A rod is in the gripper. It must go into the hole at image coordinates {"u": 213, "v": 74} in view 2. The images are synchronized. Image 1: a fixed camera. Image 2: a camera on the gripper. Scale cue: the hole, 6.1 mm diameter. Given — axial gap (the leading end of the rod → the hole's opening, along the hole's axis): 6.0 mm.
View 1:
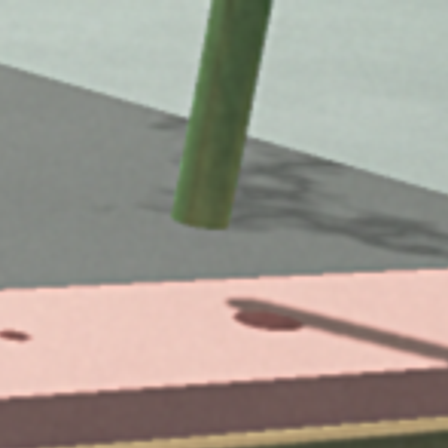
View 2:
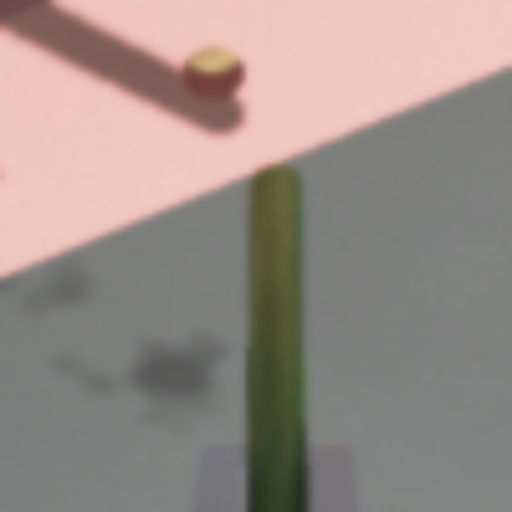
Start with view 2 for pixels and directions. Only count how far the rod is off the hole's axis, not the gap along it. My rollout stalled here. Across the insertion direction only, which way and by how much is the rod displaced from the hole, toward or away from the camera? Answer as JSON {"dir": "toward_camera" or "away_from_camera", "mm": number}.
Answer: {"dir": "away_from_camera", "mm": 8.4}
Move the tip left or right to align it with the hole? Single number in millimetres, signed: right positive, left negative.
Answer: -5.4
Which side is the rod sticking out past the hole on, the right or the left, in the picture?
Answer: right
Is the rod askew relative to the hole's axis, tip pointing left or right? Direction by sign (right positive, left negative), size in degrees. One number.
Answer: 2.3
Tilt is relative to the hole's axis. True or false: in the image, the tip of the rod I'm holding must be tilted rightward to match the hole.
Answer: False
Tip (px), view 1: (199, 221)
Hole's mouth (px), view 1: (267, 321)
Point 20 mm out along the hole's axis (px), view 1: (306, 84)
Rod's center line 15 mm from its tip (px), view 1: (233, 47)
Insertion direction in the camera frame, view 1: [-0.10, 0.90, 0.42]
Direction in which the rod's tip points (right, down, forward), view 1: [-0.14, 0.90, 0.42]
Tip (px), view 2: (276, 184)
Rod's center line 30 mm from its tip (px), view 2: (276, 420)
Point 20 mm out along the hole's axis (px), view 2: (217, 219)
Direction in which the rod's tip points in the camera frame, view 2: [0.00, -0.80, 0.60]
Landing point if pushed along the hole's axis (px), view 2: (273, 143)
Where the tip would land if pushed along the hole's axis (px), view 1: (189, 289)
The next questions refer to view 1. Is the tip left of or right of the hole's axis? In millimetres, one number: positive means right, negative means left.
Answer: -7.1
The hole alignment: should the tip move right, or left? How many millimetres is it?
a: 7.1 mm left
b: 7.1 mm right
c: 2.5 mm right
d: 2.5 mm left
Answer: b
